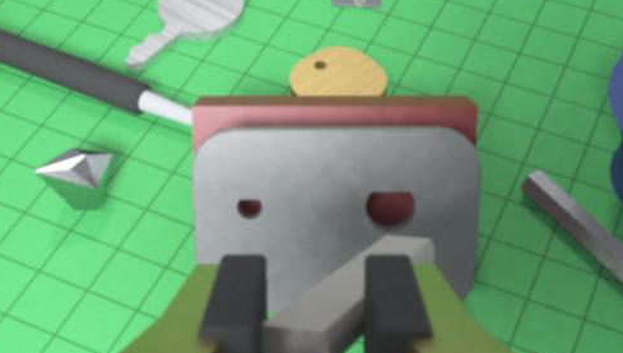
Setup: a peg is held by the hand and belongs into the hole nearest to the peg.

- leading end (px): (407, 252)
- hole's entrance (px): (390, 207)
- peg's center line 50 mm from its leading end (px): (318, 327)
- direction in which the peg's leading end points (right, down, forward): [0.33, -0.22, 0.92]
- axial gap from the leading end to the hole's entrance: 42.7 mm
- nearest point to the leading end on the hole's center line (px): (407, 265)
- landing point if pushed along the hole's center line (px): (390, 196)
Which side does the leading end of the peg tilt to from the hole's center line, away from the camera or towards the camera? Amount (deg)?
away, 10.9°
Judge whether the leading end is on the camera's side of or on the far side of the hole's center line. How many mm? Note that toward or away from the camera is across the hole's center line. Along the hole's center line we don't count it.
camera's side, 2.6 mm
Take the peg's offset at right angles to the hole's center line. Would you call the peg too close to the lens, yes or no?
Yes
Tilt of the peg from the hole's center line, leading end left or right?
right
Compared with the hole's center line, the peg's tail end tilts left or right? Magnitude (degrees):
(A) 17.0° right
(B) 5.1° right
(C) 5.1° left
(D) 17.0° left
D
